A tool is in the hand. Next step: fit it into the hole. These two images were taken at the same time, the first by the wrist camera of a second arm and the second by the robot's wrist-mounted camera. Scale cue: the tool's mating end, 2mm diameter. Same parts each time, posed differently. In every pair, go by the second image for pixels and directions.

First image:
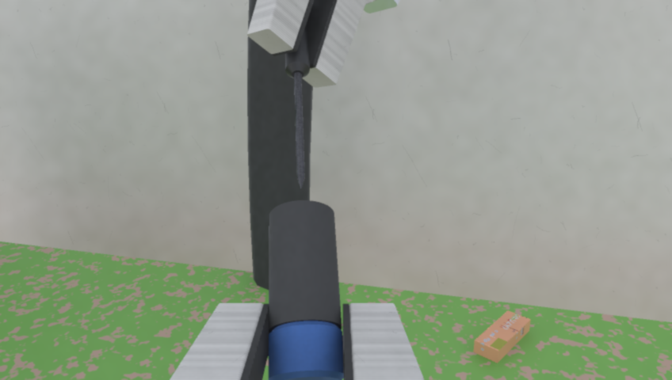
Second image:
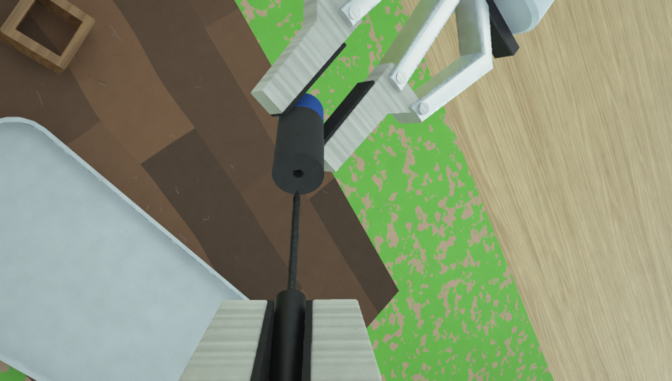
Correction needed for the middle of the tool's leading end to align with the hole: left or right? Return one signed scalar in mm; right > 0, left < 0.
0.0

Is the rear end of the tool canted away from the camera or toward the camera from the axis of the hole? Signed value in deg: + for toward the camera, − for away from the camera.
0
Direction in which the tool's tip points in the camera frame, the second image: [-0.03, -0.62, 0.78]

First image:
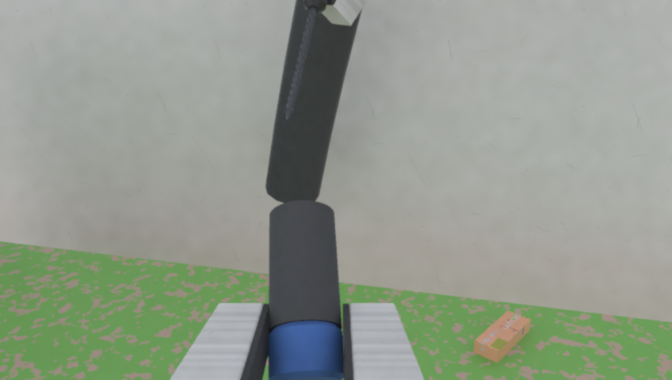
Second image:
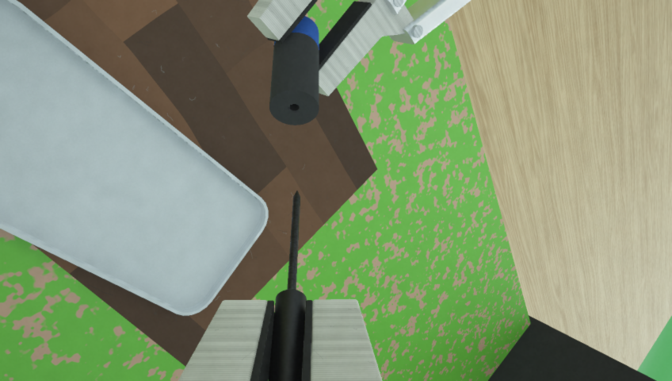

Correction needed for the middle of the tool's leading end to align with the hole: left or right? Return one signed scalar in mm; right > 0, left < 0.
-1.6

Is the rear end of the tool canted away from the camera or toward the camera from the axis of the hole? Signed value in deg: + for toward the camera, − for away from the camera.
16
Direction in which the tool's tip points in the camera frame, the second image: [-0.03, -0.62, 0.78]
